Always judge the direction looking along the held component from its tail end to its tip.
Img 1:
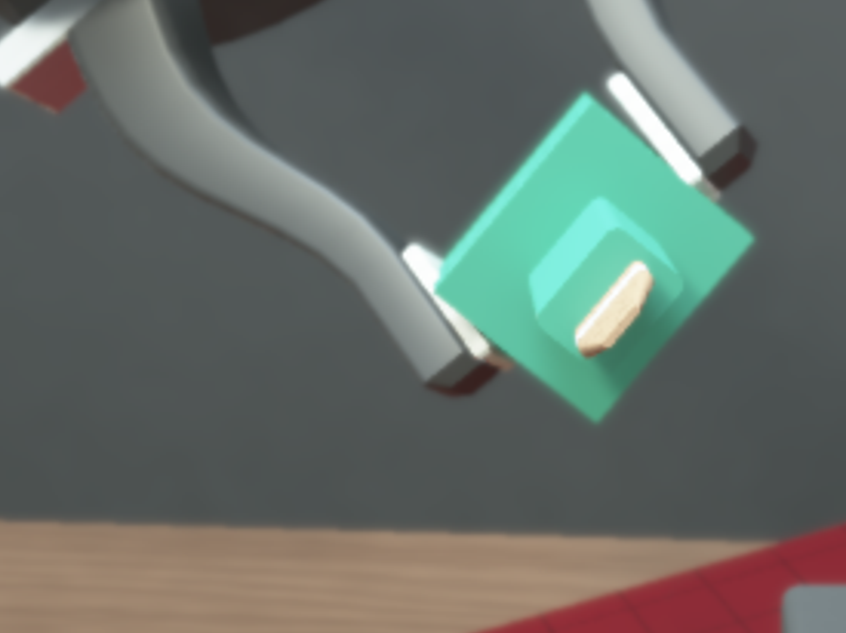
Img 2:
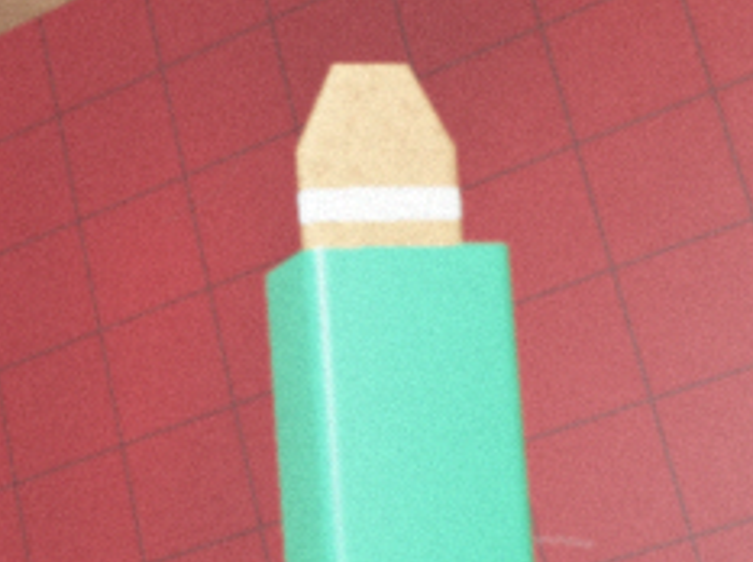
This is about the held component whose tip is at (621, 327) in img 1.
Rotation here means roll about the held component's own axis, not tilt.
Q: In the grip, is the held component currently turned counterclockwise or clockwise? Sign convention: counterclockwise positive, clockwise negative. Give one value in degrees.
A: -10.1
